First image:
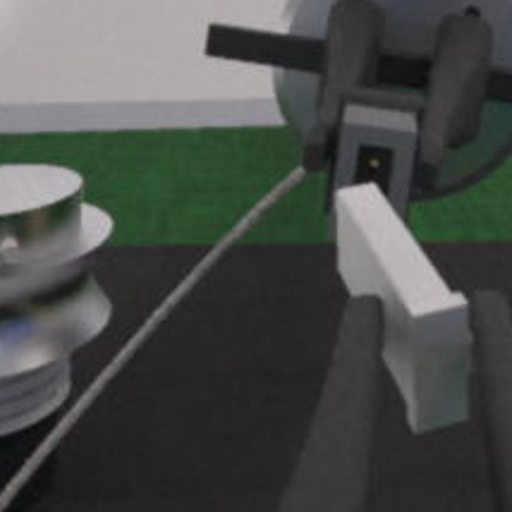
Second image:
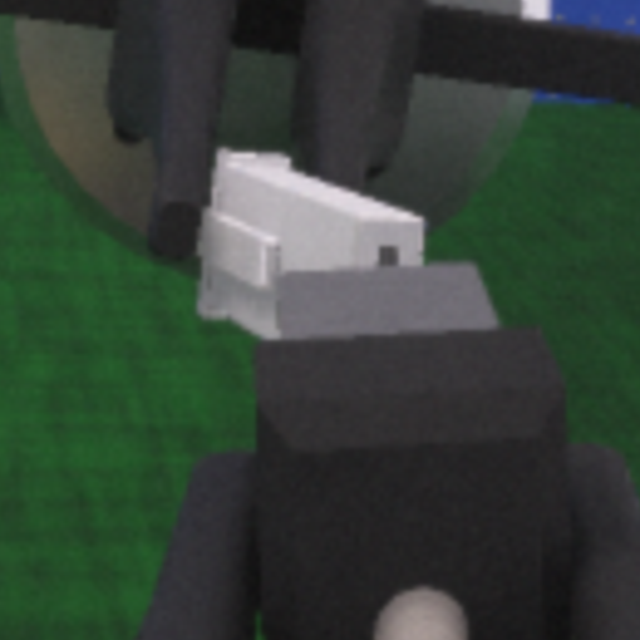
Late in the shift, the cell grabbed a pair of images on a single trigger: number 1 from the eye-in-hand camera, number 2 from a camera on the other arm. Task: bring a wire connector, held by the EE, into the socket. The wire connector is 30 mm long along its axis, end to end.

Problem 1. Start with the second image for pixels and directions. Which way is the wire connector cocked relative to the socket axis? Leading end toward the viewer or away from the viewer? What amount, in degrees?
3° toward
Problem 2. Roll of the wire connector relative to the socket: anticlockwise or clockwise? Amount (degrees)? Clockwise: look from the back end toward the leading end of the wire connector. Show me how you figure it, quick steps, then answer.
Across its leading end, its midline runs from (373, 390) to (393, 215)
Matched to the socket, that would run from (388, 389) to (378, 216)
So it's rolled about 11° anticlockwise
Answer: 11° anticlockwise
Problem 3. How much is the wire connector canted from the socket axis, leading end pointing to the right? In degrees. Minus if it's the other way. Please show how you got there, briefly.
Leading end at (383, 302)
20 mm back along its center line: (281, 253)
If it were straight, that would be at (363, 216)
The difference has a component of 87.8 px to the left
At about 12.24 px/mm, that's 87.8 / 12.24 = 7.2 mm
Its back end leans asin(7.2 / 20) = 21° that way, so its leading end points to the right
Answer: 21
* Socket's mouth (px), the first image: (371, 184)
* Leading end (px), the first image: (356, 226)
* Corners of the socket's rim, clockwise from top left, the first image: (358, 143), (395, 148), (384, 226), (347, 221)
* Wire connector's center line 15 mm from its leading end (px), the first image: (393, 288)
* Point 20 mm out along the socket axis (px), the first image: (369, 230)
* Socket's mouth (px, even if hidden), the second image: (380, 419)
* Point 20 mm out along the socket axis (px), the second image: (358, 301)
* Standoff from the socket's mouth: 19.4 mm
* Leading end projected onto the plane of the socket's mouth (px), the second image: (409, 416)
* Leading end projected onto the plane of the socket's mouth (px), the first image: (360, 183)
